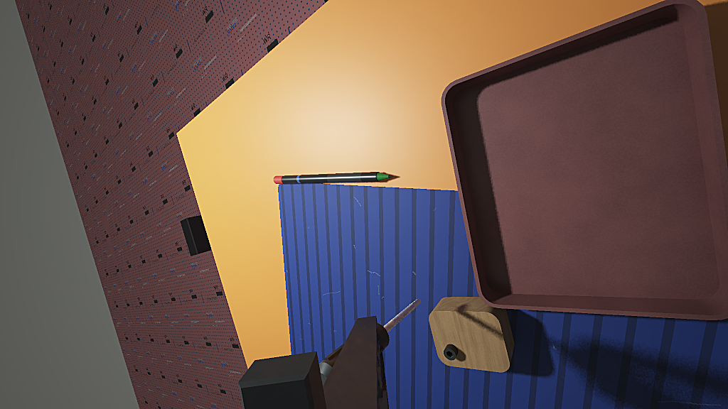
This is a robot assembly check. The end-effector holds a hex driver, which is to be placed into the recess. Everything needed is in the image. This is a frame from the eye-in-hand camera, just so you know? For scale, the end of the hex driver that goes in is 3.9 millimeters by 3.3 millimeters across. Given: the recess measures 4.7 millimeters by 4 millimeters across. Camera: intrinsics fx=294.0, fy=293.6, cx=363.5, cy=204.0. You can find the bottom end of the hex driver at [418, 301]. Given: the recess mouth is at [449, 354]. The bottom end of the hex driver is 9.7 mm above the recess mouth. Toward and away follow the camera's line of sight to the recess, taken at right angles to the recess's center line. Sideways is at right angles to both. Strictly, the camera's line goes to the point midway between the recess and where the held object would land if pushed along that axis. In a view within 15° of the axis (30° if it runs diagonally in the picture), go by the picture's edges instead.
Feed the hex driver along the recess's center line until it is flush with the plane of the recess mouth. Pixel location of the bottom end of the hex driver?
[424, 295]
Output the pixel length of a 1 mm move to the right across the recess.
1.6
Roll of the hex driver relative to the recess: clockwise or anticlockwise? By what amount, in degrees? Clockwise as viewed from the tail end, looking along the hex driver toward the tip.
Hard to tell from this view: probably between 28 deg clockwise and 25 deg anticlockwise. A closer look or another angle would help.
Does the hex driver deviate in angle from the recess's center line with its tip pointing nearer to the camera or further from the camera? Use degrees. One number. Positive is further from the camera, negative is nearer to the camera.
1
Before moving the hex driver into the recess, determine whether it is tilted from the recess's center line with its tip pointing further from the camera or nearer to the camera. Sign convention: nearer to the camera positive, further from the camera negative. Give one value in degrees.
-1
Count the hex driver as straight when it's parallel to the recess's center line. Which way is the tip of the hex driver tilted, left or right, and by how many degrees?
Right, 4 degrees
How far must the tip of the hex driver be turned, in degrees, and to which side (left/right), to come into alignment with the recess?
4 degrees, left
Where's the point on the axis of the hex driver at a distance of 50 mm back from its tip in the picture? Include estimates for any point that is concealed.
[378, 335]
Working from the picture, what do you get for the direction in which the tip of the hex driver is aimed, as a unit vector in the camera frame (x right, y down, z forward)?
[0.59, -0.11, 0.80]
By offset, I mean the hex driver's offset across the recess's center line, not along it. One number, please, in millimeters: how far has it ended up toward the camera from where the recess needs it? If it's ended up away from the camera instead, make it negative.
+26.9 mm
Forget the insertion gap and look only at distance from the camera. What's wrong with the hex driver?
Too close to the camera.
